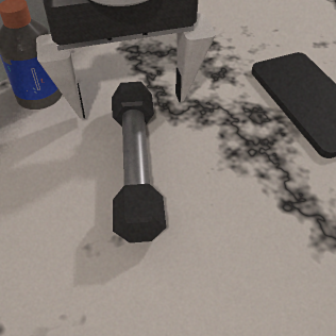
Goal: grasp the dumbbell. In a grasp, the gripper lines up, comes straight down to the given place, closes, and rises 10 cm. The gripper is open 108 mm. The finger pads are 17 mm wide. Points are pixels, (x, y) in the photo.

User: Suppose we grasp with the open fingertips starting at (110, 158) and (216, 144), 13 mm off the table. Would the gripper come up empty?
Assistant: No
